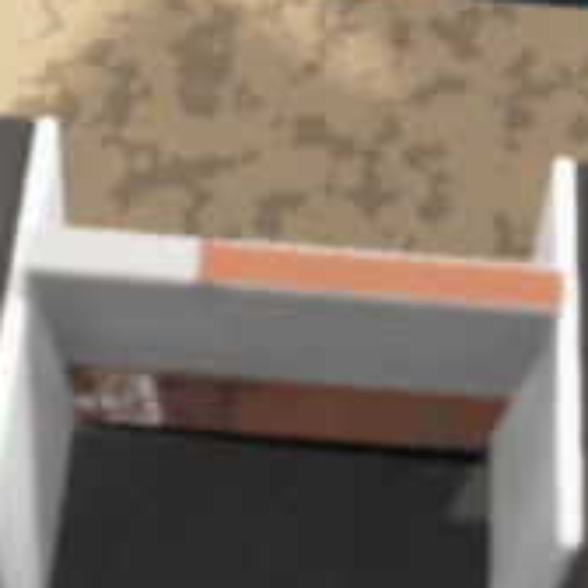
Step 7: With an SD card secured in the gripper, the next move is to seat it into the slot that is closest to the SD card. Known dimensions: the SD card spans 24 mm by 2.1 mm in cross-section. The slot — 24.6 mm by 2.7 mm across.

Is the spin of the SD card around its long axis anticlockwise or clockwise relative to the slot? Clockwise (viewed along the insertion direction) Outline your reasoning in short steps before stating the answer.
Across its bottom, its midline runs from (85, 403) to (482, 434)
Matched to the slot, that would run from (86, 396) to (481, 441)
So it's rolled about 2° anticlockwise
=> anticlockwise

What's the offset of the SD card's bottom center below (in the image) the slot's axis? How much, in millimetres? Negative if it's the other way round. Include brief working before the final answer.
Bottom at (284, 419), slot at (286, 423)
Gap along the axis ≈ 2.1 mm
Pushed straight in, it lands at (286, 425)
Its miss has a component of 1.8 px toward the bottom of the picture
Scale that way ≈ 15.99 px/mm
Offset = 1.8 / 15.99 = 0.1 mm
=> 0.1

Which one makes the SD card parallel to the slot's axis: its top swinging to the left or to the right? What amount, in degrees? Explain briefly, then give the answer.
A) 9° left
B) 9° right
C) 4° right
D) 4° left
Bottom at (284, 419)
30 mm back along its center line: (295, 280)
If it were straight, that would be at (248, 286)
The difference has a component of 46.8 px to the right
At about 22.15 px/mm, that's 46.8 / 22.15 = 2.1 mm
Its top leans asin(2.1 / 30) = 4° that way, so its bottom points to the left
=> D
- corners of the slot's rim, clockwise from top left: (91, 383), (488, 422), (484, 465), (86, 425)
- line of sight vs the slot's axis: 12°
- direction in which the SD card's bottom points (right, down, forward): [-0.01, 0.16, 0.99]
